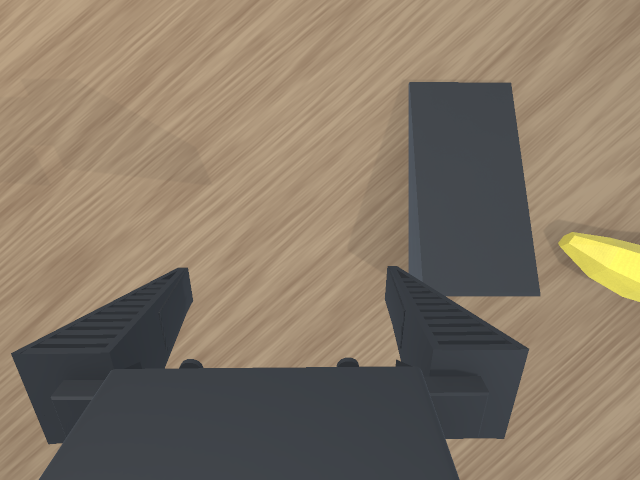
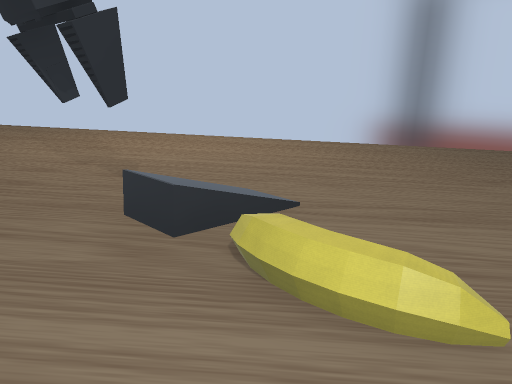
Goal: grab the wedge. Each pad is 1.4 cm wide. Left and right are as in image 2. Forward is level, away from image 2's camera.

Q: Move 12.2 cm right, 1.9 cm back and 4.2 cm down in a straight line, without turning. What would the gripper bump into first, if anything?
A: Nothing
